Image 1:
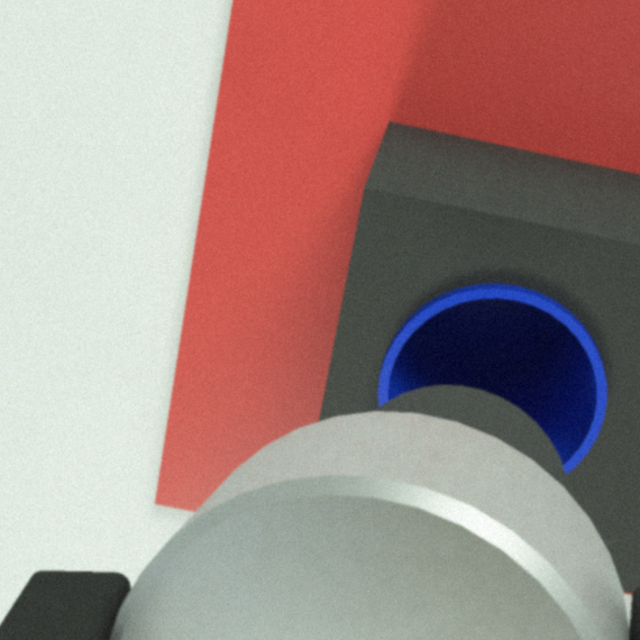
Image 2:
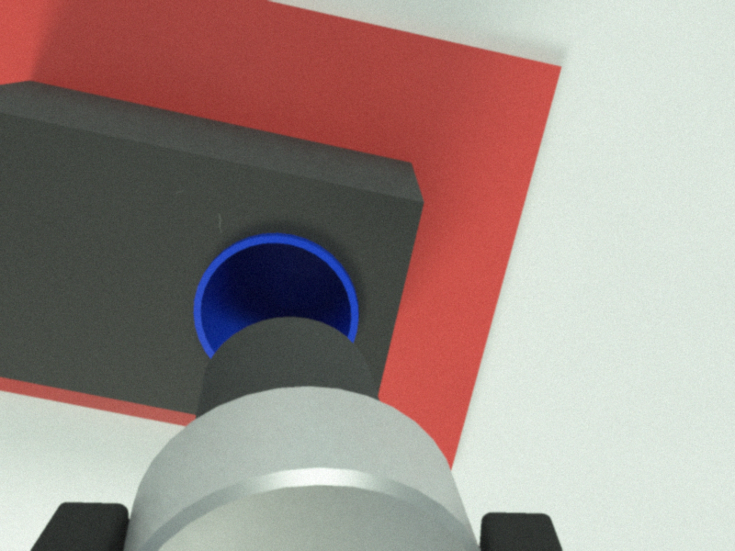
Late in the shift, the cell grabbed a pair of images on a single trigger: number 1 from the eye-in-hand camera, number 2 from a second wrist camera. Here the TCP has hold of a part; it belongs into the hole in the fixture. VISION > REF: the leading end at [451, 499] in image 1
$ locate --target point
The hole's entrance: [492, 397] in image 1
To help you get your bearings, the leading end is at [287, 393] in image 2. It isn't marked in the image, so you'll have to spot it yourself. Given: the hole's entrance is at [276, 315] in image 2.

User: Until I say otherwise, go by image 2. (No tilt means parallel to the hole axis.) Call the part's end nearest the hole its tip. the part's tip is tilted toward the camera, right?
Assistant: yes

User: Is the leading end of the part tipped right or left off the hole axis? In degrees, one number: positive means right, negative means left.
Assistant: -9

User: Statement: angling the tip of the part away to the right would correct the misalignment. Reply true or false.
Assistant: true

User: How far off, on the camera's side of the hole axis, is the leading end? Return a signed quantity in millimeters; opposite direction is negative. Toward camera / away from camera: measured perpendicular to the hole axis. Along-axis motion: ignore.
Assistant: -0.1

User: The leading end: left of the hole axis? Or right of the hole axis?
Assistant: Right

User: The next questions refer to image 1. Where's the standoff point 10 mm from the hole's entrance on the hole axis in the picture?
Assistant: [493, 430]

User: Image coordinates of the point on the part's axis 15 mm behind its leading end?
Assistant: [427, 559]

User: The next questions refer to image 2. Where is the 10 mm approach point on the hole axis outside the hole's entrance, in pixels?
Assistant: [269, 335]

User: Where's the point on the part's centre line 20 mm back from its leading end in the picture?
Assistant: [294, 477]

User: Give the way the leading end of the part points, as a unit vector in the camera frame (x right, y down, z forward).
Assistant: [-0.13, -0.40, 0.91]

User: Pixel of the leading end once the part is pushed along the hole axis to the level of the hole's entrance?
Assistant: [302, 323]

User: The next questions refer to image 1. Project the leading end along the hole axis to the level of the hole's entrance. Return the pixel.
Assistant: [455, 386]

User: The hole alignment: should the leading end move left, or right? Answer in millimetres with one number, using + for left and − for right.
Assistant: -4.8

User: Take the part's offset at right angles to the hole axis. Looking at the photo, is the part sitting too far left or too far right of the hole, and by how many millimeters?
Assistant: Too far left, 4.8 mm
